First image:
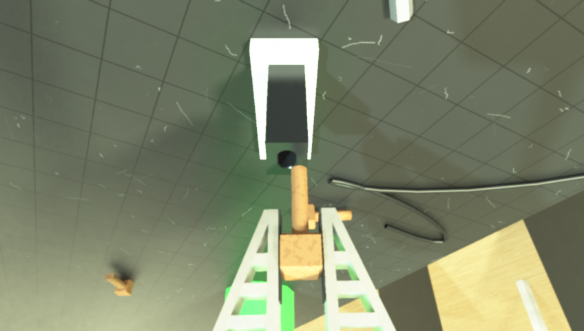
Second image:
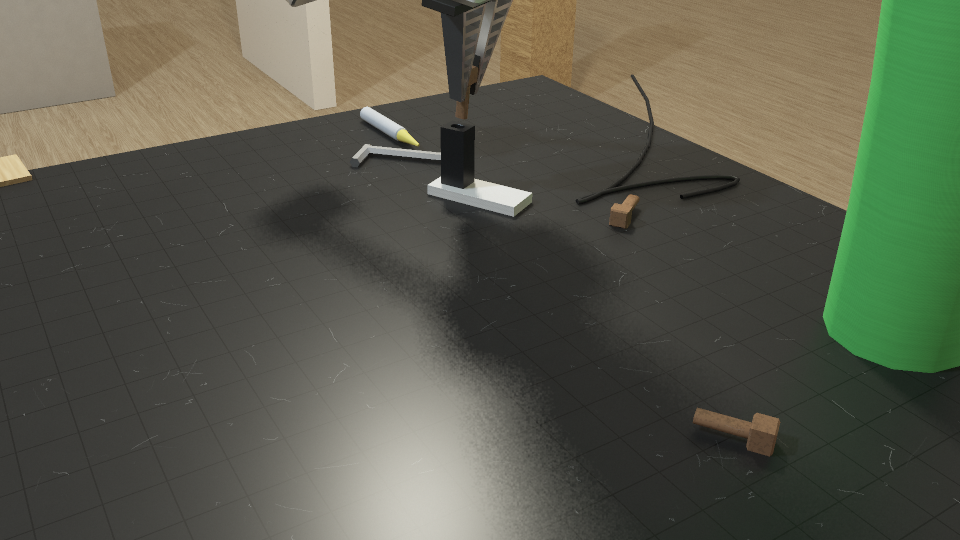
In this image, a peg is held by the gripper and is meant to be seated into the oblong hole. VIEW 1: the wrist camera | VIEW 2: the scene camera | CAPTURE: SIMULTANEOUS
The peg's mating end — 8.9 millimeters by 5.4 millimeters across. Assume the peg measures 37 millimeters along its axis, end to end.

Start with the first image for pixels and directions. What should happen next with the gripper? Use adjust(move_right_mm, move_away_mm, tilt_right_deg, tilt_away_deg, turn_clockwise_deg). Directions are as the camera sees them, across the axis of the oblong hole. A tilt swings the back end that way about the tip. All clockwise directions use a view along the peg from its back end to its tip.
adjust(-4.3, -0.4, 0, -5, 2)
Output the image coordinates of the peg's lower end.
(299, 172)
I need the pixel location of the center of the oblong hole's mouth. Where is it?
(286, 159)
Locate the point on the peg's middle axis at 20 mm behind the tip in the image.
(300, 224)
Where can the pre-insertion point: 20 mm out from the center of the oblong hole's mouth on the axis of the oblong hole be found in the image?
(286, 207)
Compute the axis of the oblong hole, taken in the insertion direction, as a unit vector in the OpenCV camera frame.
[-0.01, -0.80, 0.61]
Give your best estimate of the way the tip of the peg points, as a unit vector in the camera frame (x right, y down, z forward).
[-0.01, -0.85, 0.53]
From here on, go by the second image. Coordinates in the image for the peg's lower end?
(461, 117)
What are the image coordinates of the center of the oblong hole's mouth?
(457, 126)
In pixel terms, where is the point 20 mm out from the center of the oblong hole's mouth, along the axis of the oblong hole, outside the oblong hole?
(457, 98)
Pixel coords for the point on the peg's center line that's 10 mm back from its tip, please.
(462, 103)
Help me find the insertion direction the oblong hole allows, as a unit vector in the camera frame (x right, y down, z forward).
[-0.01, 0.87, 0.50]
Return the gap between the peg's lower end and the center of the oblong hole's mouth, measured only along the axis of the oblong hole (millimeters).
5 mm
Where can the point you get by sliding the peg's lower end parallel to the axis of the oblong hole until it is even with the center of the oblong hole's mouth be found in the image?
(461, 124)
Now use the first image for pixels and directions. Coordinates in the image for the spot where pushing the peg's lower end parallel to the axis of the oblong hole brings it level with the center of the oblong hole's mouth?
(298, 160)
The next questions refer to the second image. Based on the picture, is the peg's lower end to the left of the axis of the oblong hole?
No
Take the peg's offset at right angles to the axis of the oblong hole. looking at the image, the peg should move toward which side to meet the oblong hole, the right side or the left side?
the left side
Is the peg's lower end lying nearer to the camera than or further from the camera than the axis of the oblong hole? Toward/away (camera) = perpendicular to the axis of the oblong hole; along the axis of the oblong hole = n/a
Further
